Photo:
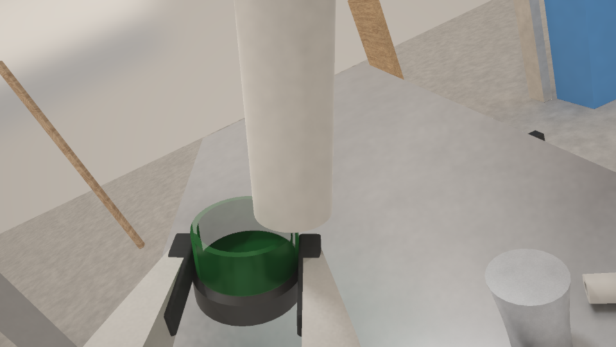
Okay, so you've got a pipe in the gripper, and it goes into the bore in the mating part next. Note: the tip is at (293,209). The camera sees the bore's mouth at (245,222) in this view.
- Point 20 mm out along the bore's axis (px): (239,157)
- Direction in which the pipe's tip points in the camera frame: [0.01, 0.89, 0.45]
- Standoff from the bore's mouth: 3.7 mm
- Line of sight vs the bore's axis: 56°
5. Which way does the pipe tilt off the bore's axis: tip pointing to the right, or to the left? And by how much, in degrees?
1° right
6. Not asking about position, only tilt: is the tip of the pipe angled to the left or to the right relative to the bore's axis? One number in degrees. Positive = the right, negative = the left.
1
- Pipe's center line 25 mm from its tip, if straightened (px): (291,124)
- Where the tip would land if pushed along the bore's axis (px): (293,220)
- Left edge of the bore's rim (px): (197,225)
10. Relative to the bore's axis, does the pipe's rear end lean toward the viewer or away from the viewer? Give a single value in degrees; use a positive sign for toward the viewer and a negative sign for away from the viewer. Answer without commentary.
0
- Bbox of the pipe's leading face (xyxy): [254, 190, 332, 232]
